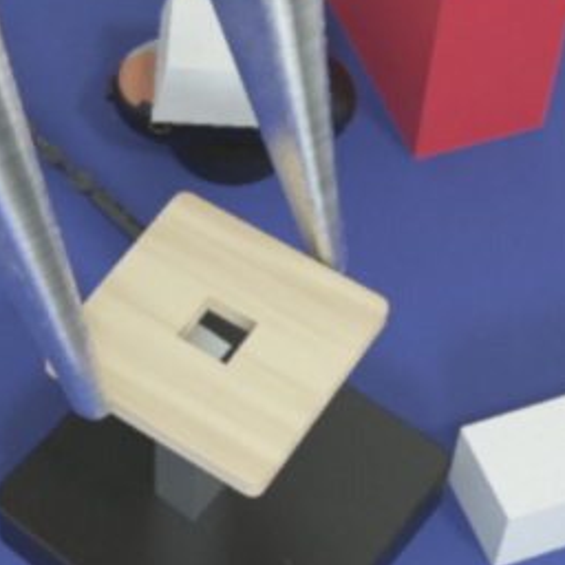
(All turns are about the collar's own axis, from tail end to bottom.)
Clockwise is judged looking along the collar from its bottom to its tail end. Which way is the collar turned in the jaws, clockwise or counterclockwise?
Clockwise
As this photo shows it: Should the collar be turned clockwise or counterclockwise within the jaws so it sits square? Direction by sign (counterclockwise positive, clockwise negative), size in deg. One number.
-18
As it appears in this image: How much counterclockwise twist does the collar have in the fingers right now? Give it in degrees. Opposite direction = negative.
+18
